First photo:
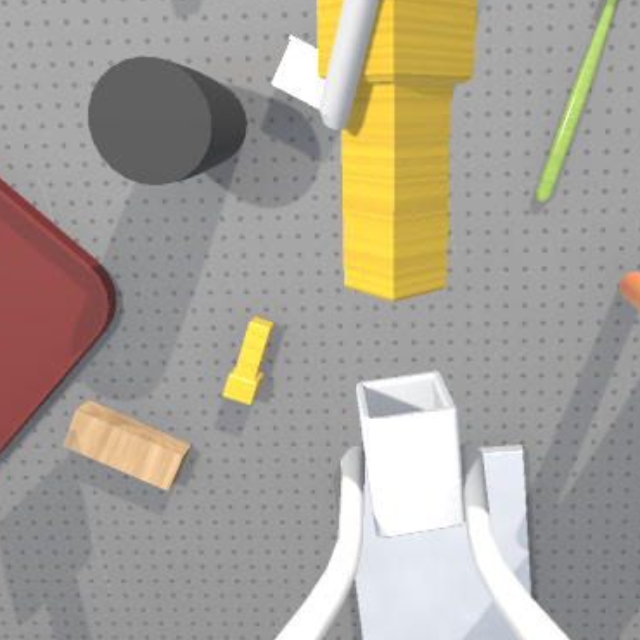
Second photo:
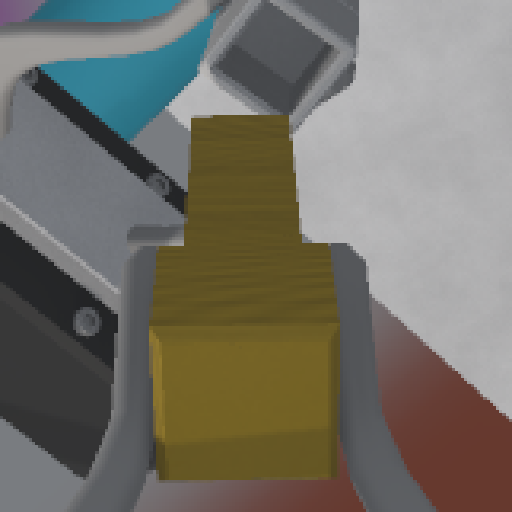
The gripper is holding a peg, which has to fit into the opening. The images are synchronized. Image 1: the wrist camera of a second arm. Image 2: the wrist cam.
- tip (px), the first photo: (395, 289)
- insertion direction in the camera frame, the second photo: [0.11, -0.30, 0.95]
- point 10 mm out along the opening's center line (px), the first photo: (398, 343)
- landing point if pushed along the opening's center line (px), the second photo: (256, 86)
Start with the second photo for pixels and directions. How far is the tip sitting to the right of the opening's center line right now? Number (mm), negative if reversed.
-2.1
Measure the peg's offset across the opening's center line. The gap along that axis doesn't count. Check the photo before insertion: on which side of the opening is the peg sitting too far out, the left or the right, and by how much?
The left, 2.1 mm
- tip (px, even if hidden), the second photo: (241, 156)
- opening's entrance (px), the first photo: (403, 394)
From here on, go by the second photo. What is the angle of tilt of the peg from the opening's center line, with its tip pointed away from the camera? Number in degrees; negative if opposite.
-1
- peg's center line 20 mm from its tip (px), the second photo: (243, 245)
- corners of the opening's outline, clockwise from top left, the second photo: (267, 1), (341, 54), (287, 120), (214, 69)
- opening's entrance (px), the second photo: (277, 61)
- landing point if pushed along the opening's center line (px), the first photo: (407, 407)
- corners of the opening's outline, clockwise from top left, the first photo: (366, 384), (431, 375), (444, 405), (372, 416)
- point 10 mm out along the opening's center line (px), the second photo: (271, 90)
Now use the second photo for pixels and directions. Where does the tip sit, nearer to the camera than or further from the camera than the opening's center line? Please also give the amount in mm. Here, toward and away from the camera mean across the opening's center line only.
4.3 mm further
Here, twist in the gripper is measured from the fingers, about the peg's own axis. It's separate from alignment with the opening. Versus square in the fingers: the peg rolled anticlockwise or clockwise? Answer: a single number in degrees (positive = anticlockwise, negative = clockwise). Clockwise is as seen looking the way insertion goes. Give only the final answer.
0
